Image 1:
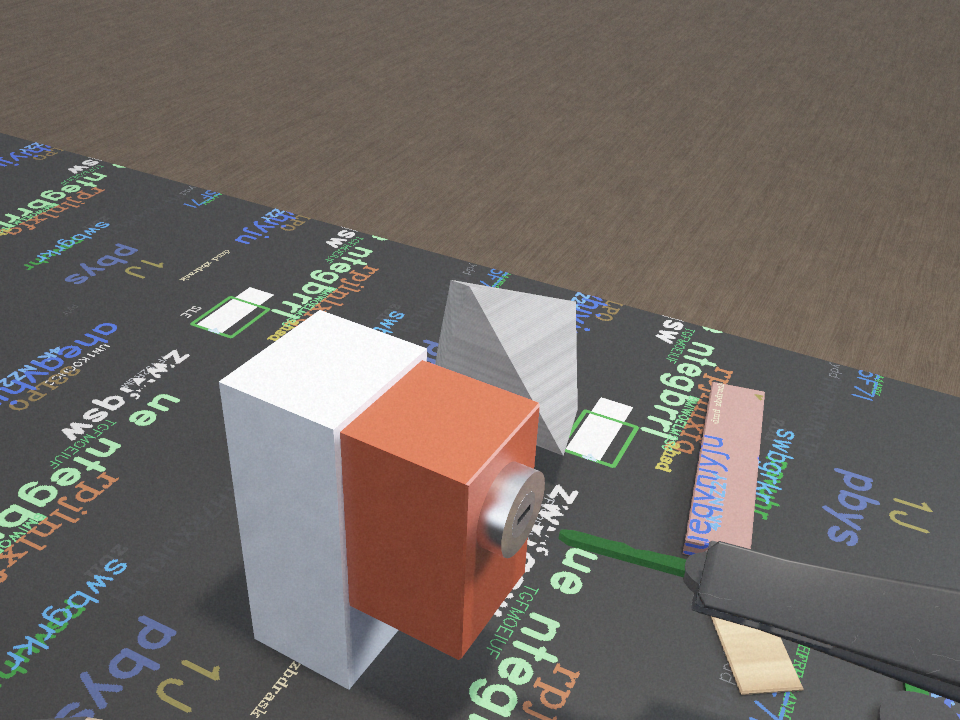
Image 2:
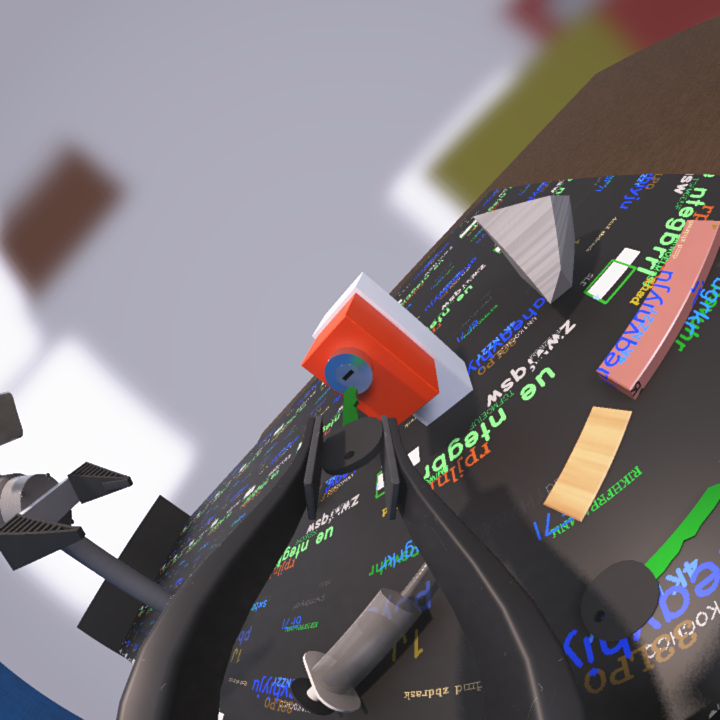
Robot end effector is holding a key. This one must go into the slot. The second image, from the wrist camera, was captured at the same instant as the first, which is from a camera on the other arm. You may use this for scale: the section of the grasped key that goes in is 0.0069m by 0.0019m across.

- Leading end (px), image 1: (559, 534)
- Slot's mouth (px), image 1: (523, 514)
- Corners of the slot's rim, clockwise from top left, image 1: (530, 503), (529, 509), (516, 526), (517, 519)
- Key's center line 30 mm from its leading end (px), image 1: (673, 565)
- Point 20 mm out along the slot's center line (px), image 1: (592, 543)
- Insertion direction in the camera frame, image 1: [-0.87, -0.31, 0.39]
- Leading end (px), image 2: (351, 388)
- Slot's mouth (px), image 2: (348, 375)
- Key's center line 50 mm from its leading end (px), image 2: (351, 452)
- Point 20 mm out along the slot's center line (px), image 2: (341, 398)
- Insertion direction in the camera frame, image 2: [0.15, -0.45, 0.88]
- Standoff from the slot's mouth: 10 mm
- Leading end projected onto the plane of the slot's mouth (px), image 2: (354, 377)
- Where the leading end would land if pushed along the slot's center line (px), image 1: (525, 519)

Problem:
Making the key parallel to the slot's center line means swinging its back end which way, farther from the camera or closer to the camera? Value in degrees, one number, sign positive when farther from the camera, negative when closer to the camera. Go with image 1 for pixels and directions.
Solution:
-9

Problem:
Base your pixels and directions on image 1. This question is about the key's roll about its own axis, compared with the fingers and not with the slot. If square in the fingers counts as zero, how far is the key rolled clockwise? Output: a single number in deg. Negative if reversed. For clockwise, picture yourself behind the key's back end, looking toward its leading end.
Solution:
-30

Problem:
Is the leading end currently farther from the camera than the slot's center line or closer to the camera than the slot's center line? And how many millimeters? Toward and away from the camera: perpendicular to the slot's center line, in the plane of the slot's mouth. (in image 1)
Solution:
Farther, 3 mm

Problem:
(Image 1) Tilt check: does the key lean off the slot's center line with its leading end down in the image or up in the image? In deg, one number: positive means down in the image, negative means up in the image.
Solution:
7

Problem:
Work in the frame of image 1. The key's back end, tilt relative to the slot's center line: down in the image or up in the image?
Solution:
Up

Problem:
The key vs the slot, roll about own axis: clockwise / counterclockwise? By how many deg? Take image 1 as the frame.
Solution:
Clockwise, 20°

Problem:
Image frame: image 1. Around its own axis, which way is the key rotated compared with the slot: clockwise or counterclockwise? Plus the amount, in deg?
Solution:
Clockwise, 20°
